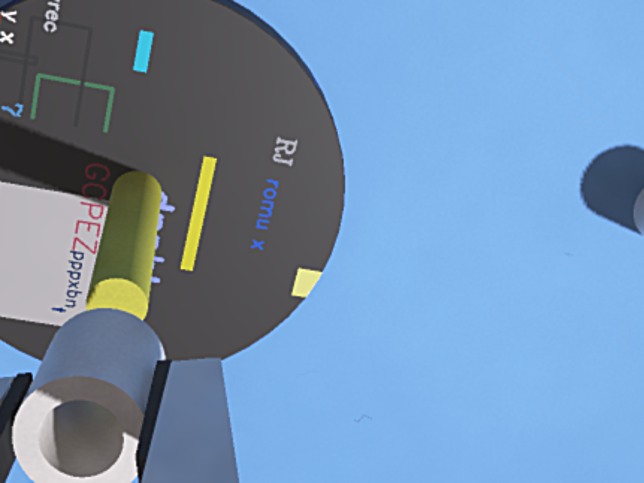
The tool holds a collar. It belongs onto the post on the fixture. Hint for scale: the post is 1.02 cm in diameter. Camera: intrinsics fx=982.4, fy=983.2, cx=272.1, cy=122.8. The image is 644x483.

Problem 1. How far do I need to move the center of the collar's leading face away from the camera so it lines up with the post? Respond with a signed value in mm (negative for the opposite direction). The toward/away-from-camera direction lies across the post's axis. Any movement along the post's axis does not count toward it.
+0.1
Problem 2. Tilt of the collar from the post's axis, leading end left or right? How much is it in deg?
Right, 4°
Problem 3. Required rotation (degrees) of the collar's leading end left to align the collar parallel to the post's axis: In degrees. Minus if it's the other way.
+4
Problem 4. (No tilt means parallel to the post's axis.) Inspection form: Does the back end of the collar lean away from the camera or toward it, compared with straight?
The back end leans 8° toward the camera.
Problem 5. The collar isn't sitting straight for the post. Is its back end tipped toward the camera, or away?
Toward
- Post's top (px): (116, 305)
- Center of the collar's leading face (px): (107, 361)
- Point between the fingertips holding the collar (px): (97, 384)
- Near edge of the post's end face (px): (121, 278)
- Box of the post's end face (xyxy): [85, 278, 147, 331]
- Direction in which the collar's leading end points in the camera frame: [-0.01, -0.22, 0.98]
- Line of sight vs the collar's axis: 27°
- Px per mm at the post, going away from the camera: 5.2
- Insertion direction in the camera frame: [-0.05, -0.36, 0.93]
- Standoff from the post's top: 16.0 mm
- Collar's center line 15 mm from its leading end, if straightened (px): (95, 426)
